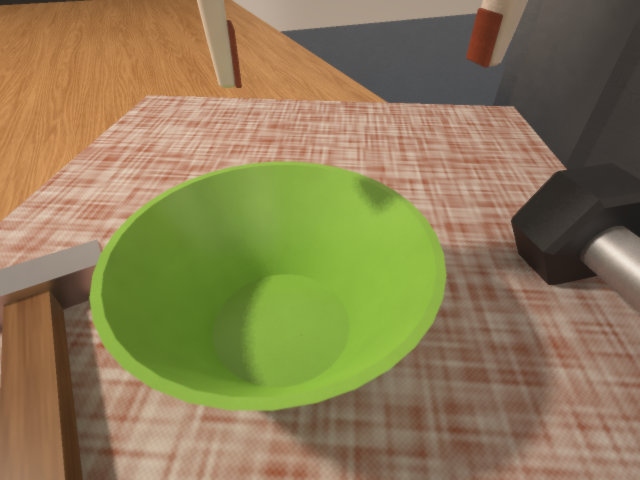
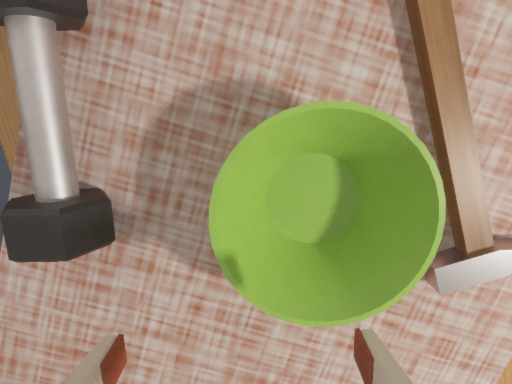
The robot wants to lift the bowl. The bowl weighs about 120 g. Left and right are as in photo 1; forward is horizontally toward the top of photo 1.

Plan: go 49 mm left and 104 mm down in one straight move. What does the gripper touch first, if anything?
The bowl
